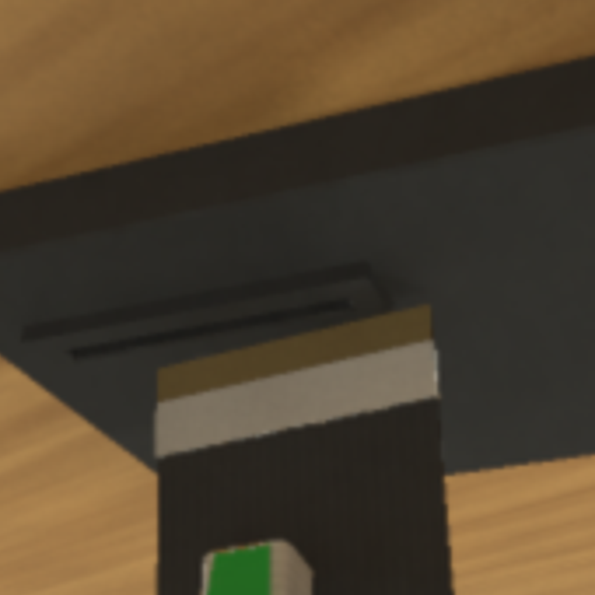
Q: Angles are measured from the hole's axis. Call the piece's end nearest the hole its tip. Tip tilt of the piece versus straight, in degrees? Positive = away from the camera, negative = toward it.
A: +5°
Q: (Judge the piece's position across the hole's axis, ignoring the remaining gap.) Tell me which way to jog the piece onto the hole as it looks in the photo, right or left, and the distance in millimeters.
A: Left, 8.3 millimeters
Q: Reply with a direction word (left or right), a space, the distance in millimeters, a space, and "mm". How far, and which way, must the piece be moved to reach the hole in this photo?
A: left 8.3 mm
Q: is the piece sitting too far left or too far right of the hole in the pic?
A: too far right
